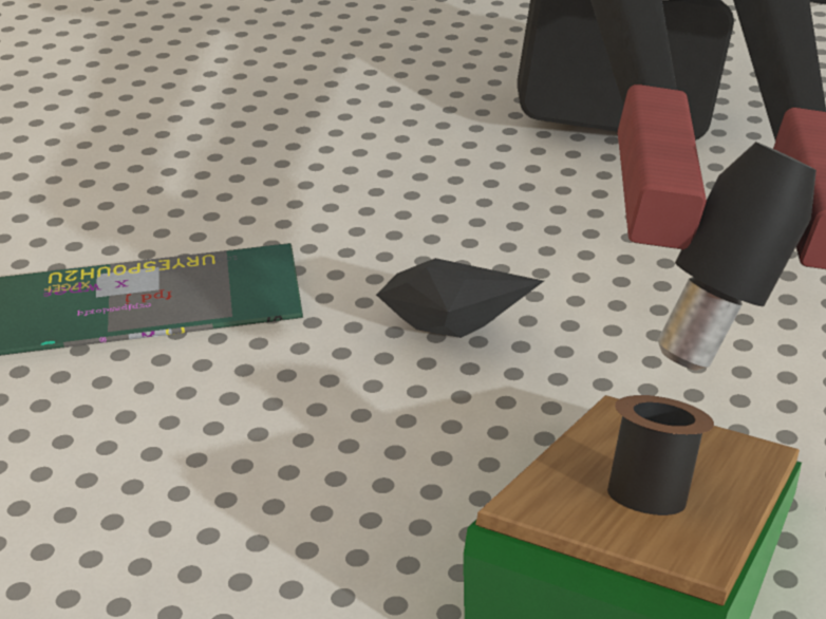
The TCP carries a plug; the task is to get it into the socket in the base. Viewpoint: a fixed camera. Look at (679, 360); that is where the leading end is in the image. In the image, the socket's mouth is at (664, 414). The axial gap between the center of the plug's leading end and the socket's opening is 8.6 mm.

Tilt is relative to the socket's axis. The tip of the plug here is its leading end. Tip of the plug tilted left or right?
Left
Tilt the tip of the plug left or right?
Right
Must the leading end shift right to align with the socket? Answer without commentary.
No
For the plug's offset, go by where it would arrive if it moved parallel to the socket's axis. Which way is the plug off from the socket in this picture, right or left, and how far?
Right, 0.6 mm
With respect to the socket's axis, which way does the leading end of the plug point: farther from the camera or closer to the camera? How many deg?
Closer, 5°
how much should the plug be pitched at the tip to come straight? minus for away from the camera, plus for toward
-5°
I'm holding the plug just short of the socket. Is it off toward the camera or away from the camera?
It's off away from the camera.
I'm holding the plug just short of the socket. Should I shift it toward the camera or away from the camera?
I should shift it toward the camera.
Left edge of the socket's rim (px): (633, 407)
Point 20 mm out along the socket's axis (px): (689, 297)
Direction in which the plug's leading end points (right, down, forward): [-0.40, 0.87, 0.28]
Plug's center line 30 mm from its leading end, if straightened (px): (718, 178)
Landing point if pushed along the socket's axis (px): (669, 409)
